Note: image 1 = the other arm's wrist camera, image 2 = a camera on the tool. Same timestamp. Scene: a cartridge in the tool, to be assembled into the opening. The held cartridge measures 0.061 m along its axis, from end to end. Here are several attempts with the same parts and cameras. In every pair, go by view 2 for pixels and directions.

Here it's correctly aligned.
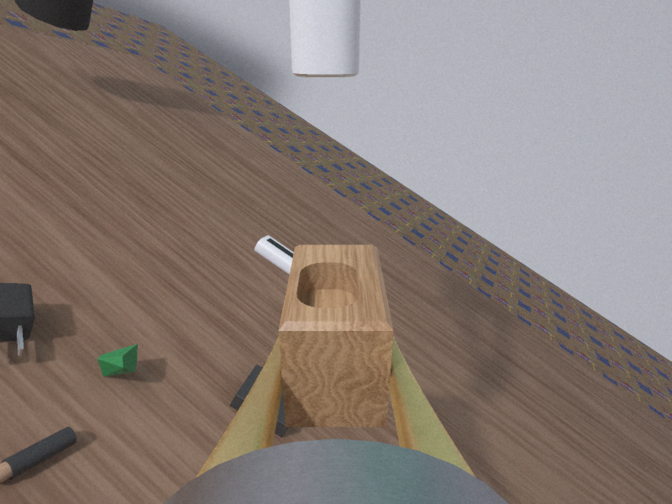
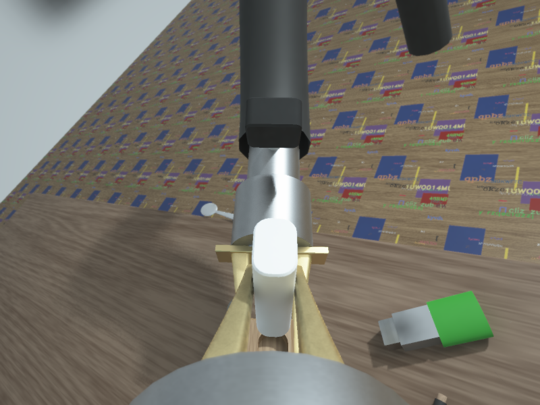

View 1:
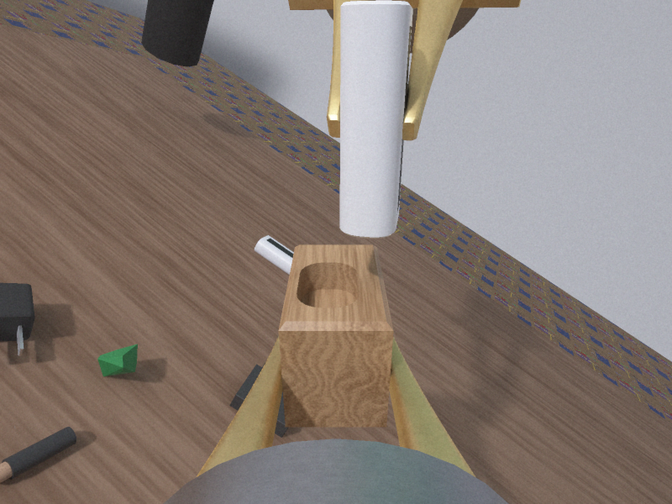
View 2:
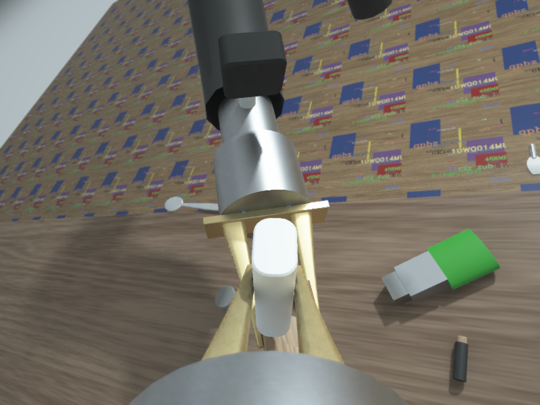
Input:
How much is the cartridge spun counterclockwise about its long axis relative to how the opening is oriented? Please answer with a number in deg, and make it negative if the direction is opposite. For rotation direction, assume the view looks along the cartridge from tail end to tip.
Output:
-11.5

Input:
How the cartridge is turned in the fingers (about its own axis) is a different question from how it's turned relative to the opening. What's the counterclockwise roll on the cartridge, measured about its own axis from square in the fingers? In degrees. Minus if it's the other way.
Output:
0.0

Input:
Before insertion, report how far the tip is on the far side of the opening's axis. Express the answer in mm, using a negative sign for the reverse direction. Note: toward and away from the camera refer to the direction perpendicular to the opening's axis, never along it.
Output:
-5.8

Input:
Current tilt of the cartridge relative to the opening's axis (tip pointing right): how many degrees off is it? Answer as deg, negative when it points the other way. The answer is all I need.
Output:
0.0

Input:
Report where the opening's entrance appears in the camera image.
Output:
x=296, y=319

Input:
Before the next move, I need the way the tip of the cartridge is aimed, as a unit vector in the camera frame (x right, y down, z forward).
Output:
[0.00, 0.66, 0.75]

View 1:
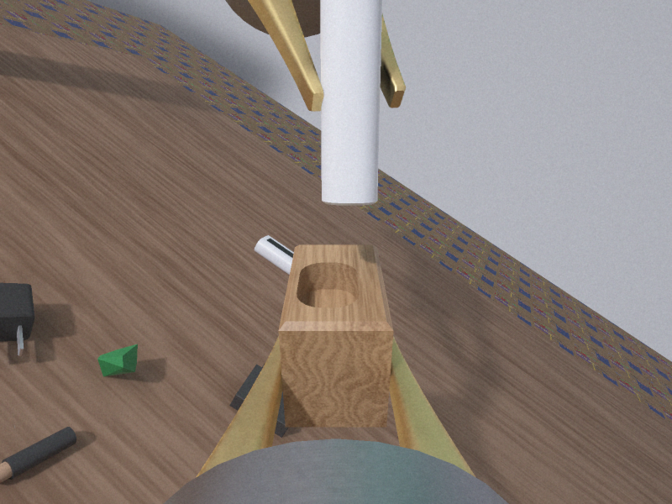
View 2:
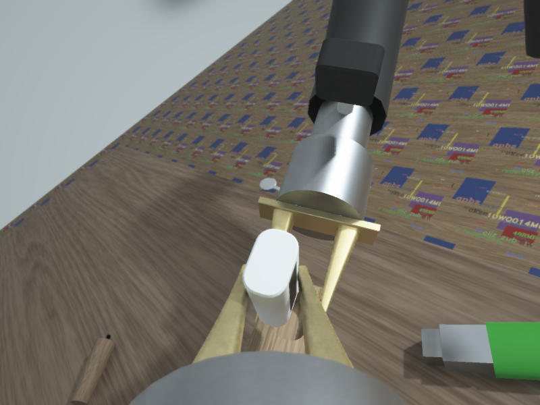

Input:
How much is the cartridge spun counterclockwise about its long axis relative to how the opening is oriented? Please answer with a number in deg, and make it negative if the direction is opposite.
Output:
-2.5

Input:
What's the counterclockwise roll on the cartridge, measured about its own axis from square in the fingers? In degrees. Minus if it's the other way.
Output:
-18.3

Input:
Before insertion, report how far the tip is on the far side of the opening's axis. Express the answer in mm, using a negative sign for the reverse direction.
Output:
-4.8

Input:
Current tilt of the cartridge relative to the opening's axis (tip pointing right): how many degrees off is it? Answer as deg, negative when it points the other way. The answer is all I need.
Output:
+2.5

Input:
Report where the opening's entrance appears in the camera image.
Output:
x=291, y=314

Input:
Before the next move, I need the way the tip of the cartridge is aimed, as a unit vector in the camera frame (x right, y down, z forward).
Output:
[0.07, 0.49, 0.87]

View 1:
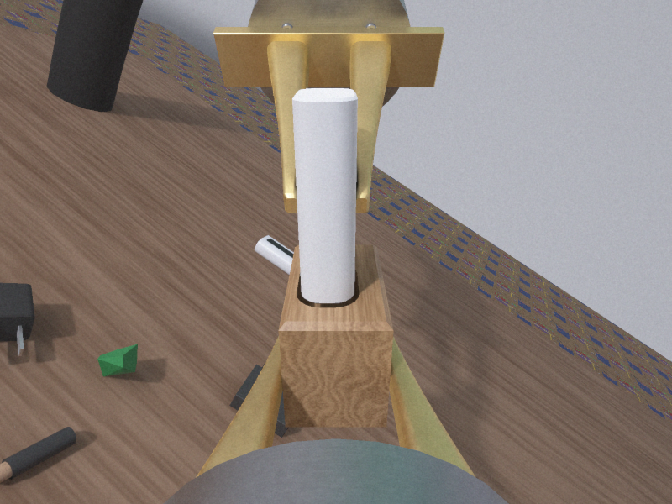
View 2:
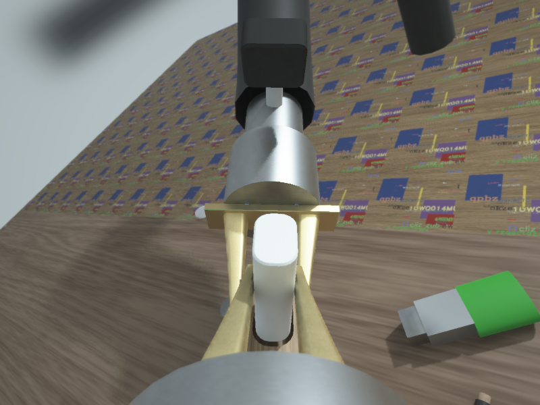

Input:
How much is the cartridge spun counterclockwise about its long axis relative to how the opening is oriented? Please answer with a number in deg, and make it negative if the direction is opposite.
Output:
0.0

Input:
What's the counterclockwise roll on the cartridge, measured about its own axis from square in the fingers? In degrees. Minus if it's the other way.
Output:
0.0

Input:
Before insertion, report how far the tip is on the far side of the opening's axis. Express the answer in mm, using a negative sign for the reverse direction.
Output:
+0.5

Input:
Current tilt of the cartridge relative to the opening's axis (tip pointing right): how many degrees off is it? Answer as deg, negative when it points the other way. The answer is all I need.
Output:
-0.3

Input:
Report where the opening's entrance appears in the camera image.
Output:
x=273, y=317

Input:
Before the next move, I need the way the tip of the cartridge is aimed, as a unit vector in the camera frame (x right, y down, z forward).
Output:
[-0.01, 0.73, 0.68]

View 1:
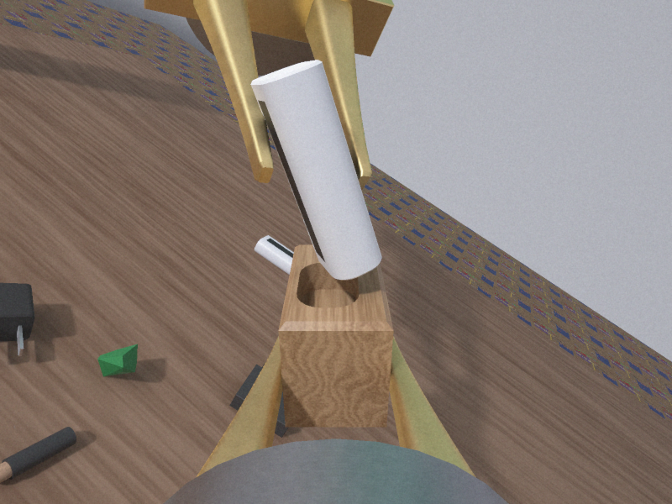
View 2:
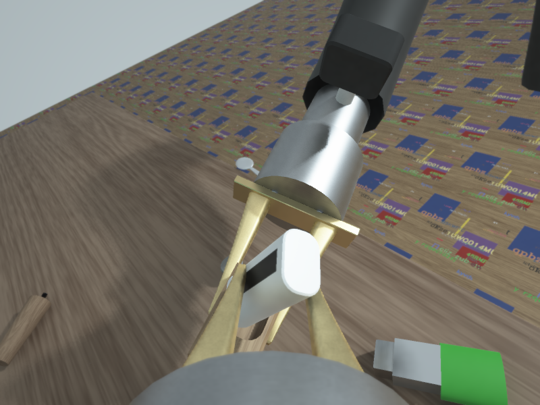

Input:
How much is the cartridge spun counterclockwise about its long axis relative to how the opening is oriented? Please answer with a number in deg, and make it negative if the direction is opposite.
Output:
+20.5

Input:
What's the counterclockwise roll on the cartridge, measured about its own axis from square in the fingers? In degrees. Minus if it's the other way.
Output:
-2.1

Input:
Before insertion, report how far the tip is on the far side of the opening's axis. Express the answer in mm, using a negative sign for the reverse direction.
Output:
0.0

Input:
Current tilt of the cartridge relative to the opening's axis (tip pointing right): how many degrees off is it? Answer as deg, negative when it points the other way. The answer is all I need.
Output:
-17.8

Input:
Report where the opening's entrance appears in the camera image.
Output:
x=250, y=311

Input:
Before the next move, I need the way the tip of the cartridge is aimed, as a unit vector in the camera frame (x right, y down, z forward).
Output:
[-0.46, 0.47, 0.75]
